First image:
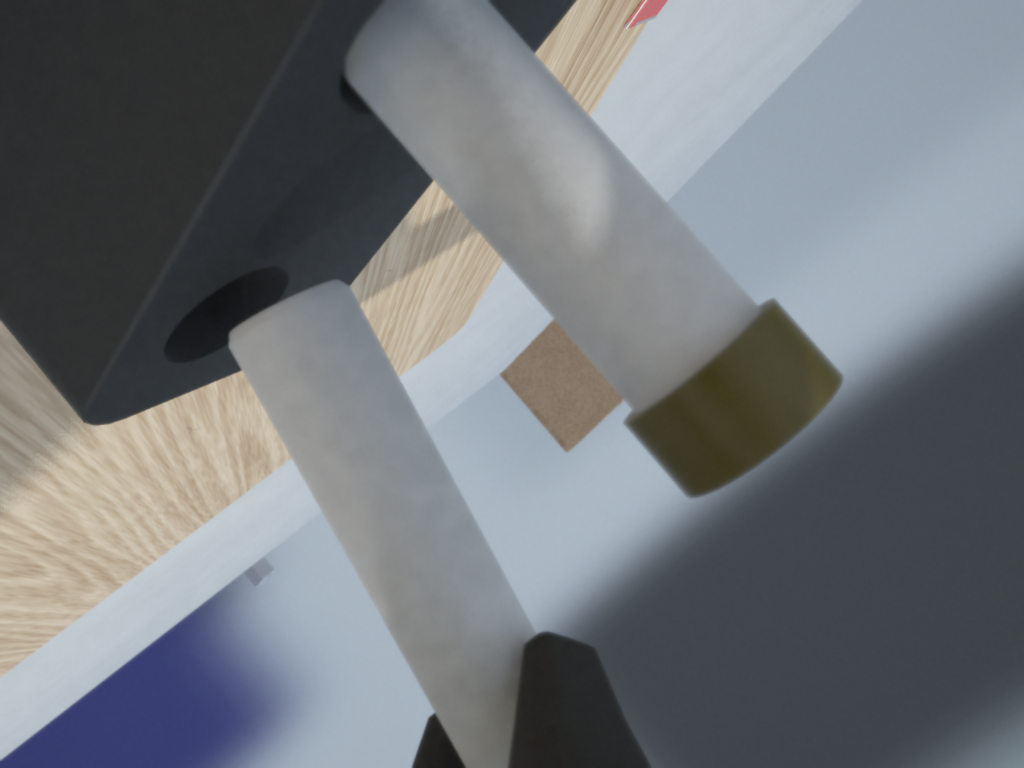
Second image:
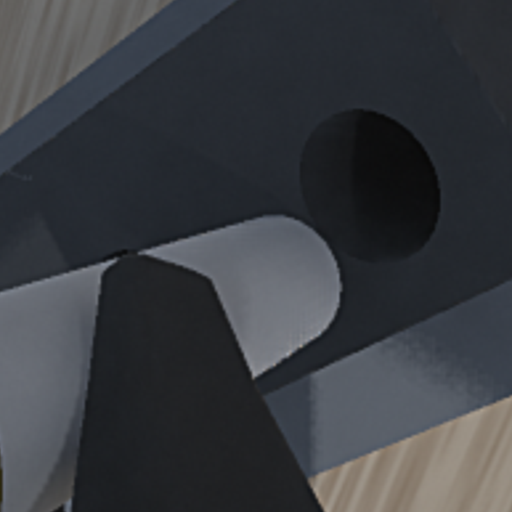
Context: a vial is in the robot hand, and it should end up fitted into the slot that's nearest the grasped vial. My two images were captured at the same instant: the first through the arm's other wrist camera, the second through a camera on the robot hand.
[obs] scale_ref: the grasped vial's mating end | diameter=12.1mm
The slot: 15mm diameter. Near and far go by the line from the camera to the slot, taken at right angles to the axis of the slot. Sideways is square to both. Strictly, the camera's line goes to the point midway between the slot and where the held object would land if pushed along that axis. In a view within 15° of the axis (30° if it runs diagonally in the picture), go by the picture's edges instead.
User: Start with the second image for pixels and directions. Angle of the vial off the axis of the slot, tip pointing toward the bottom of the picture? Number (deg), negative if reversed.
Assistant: 1
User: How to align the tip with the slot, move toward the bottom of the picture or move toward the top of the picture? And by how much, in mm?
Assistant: Up, 4.2 mm
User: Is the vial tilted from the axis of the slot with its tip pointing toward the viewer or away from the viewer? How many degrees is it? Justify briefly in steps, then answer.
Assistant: If it were straight, the vial would be seen about 36° from end-on
It's seen about 19° from end-on
Its tail end leans 36 - 19 = 17° toward the viewer, so its tip points away from the viewer
Final answer: Away, 17 degrees
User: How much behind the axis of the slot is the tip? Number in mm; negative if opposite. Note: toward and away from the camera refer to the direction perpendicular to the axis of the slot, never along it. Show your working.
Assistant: The second image: tip at (281, 278), slot at (367, 185)
The first image: tip at (285, 307), slot at (229, 315)
Let g be the gap along the axis, d the offset away from the second image's camera, and s the offset downward in the second image
s ≈ 4.2 mm
In the second image it looks 11.5 mm out along the axis: 0.5 g + 0.87 d - 0.03 s = 11.5
In the first image it looks 2.3 mm out along the axis: 0.94 g - 0.23 d - 0.24 s = 2.3
Solving: g = 6.0 mm, d = 9.9 mm
Final answer: 9.9
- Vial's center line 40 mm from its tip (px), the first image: (486, 672)
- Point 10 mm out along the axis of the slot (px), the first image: (290, 389)
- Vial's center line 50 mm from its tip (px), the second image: (31, 393)
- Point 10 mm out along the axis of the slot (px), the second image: (317, 208)
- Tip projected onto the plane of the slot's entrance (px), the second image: (312, 262)
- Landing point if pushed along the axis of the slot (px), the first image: (244, 258)
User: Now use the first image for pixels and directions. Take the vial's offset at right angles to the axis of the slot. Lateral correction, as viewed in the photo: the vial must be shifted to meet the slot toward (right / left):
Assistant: Left
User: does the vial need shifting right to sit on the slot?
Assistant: no
